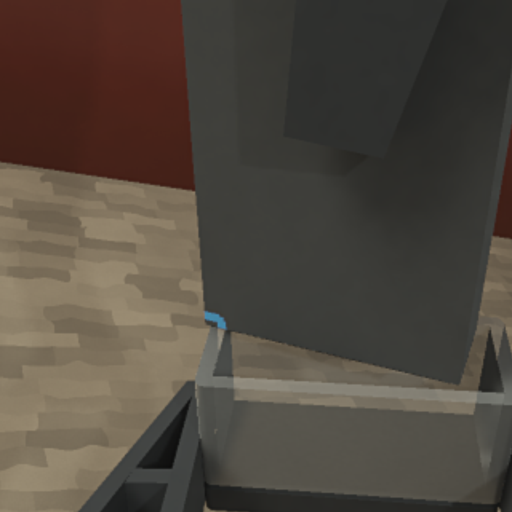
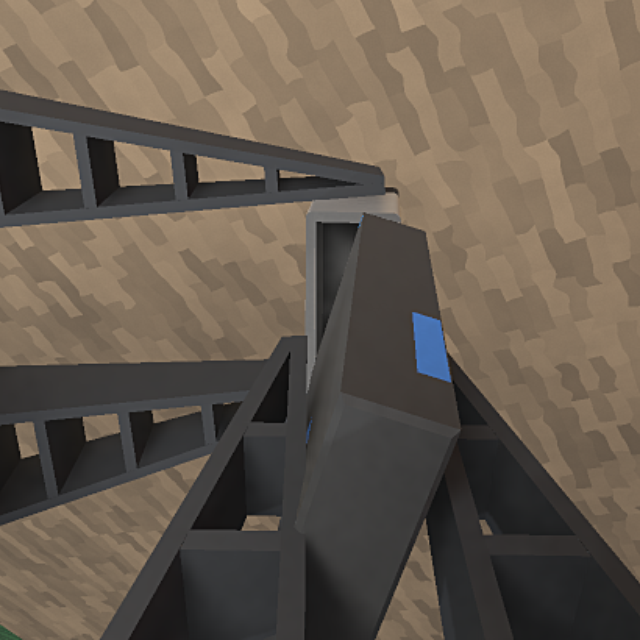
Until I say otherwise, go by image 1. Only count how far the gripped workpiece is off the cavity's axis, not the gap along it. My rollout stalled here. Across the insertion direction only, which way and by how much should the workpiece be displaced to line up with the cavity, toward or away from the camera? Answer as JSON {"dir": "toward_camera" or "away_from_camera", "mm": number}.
{"dir": "toward_camera", "mm": 3}
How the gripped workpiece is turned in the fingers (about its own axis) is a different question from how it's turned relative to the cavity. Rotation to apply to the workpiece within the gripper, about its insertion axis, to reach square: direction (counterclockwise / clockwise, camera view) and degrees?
counterclockwise, 16°
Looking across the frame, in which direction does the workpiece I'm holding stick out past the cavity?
To the left.
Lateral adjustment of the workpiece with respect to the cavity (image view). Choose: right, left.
Right
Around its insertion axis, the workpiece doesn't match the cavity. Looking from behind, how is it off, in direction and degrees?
Clockwise by 16°
